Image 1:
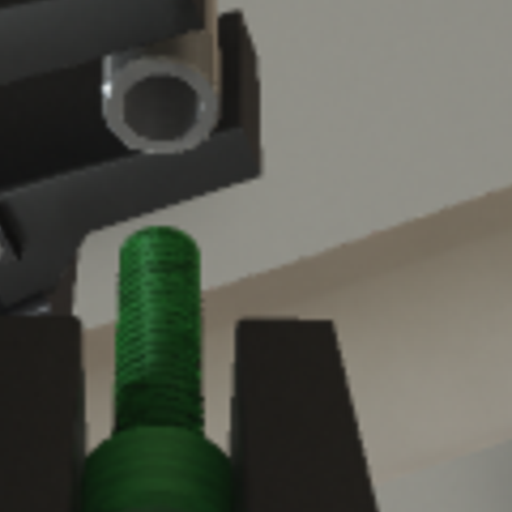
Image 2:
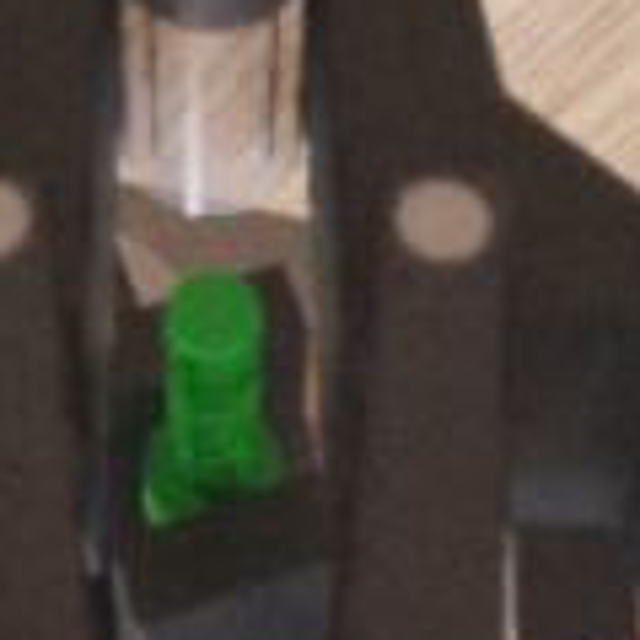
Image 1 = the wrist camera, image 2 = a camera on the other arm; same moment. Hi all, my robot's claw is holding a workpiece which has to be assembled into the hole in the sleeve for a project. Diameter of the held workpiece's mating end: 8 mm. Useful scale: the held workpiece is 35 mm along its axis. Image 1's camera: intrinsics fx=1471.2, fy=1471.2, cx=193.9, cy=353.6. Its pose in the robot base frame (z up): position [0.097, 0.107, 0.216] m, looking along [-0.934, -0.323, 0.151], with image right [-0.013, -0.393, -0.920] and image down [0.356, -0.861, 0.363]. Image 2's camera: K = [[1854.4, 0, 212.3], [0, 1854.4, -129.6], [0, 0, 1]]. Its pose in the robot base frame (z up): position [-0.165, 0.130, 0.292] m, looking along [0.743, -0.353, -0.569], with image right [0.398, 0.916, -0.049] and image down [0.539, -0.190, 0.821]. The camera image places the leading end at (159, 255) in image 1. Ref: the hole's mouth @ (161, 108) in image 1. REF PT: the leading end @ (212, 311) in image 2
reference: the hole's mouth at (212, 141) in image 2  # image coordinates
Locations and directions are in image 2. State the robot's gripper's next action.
It's lined up and straight, so push it straight in.
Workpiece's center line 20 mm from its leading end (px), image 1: (158, 410)
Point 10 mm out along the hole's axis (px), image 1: (160, 167)
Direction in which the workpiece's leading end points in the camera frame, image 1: [-0.01, -0.71, 0.70]
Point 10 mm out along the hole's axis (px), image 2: (212, 219)
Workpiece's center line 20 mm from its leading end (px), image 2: (212, 428)
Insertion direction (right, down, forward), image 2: [0.00, -0.68, -0.73]
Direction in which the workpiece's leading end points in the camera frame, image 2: [0.00, -0.68, -0.73]
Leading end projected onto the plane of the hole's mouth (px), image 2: (212, 141)
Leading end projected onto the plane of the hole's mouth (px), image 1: (161, 108)
